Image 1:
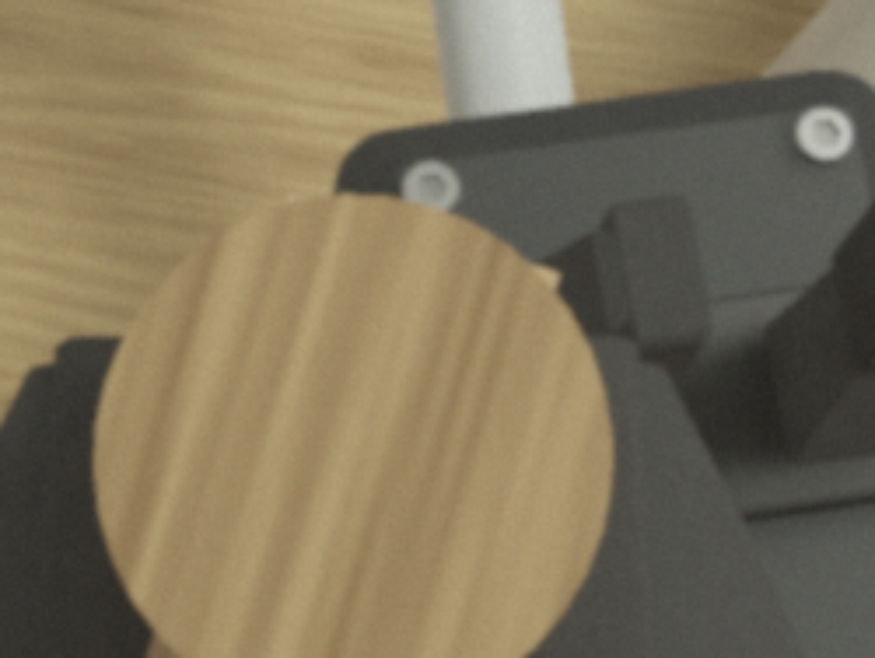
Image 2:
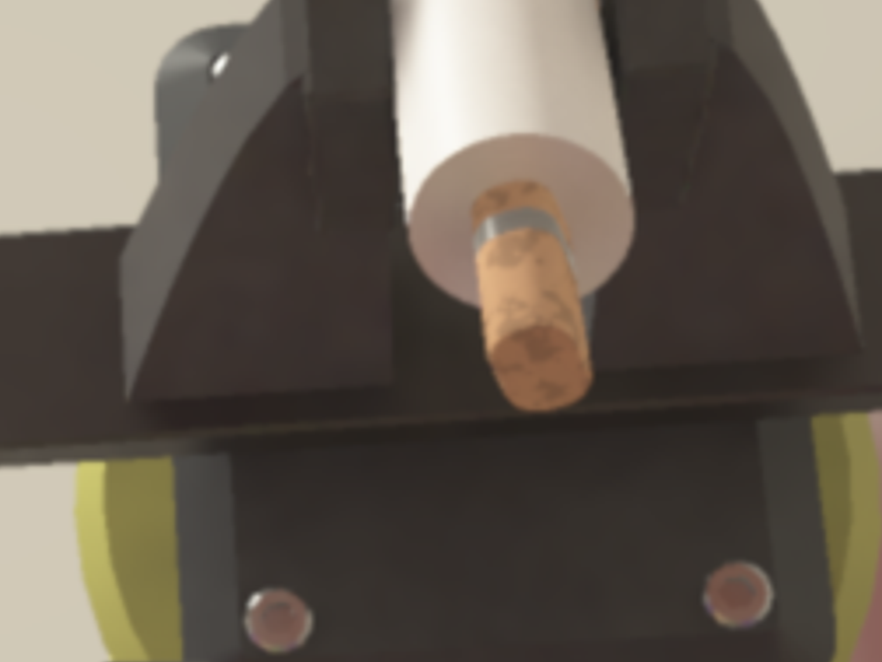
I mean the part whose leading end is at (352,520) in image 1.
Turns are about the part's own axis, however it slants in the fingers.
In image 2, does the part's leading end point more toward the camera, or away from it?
toward
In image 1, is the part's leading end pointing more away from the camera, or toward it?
away
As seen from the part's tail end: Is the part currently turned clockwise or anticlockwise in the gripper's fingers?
clockwise
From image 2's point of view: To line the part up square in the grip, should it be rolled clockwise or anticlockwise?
clockwise
